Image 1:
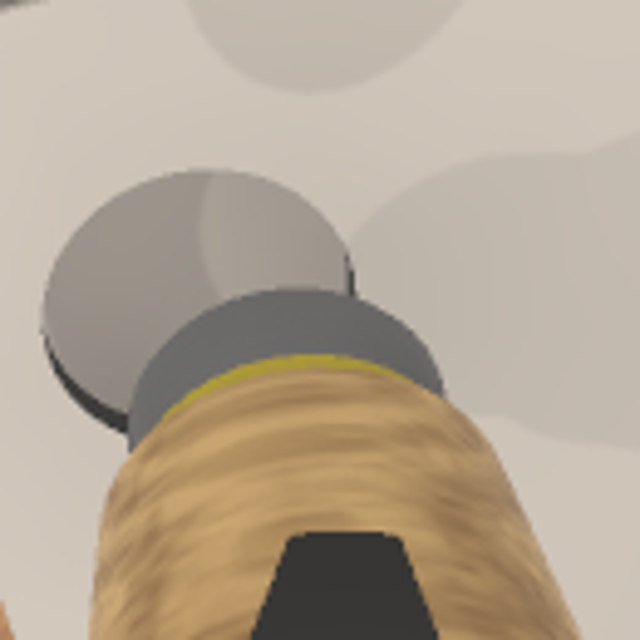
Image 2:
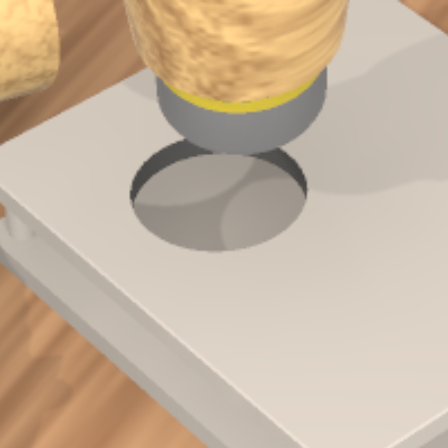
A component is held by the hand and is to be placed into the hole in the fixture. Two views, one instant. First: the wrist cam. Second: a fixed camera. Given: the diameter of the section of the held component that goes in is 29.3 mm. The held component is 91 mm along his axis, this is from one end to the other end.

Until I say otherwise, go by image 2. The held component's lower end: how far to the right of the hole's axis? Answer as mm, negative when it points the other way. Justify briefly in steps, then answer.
Leading end at x=242, y=94, hole at x=218, y=191
Gap along the axis ≈ 19.7 mm
Pushed straight in, it lands at x=245, y=181
Its miss has a component of 27.3 px to the right
Scale that way ≈ 5.58 px/mm
Offset = 27.3 / 5.58 = 4.9 mm
=> 4.9

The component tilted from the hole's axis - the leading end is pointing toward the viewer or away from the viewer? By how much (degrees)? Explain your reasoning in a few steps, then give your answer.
If it were straight, the component would be seen about 51° from end-on
It's seen about 44° from end-on
Its rear end leans 51 - 44 = 7° toward the viewer, so its leading end points away from the viewer
=> 7° away

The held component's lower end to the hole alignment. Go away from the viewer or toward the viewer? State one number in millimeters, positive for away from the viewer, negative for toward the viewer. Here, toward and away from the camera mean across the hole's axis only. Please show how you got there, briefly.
Image 2: leading end at x=242, y=94, hole at x=218, y=191
Image 1: leading end at x=286, y=411, hole at x=200, y=313
Let g be the gap along the axis, d the offset away from image 2's camera, and s the offset to the right in image 2
s ≈ 4.9 mm
In image 2 it looks 16.3 mm out along the axis: 0.75 g + 0.66 d - 0.01 s = 16.3
In image 1 it looks 10.9 mm out along the axis: 0.49 g - 0.68 d + 0.54 s = 10.9
Solving: g = 19.9 mm, d = 2.2 mm
=> -2.2
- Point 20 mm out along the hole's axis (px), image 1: x=228, y=416
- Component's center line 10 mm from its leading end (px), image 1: x=297, y=481
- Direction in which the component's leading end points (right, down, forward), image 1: [-0.12, -0.72, 0.68]
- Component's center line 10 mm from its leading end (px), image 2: x=240, y=52
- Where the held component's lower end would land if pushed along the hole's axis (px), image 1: x=253, y=310

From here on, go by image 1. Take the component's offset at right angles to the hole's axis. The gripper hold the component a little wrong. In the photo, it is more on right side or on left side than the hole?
Right side

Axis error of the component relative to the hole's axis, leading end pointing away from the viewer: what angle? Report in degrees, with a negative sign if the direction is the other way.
-5

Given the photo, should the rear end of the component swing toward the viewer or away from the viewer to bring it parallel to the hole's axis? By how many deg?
5° toward
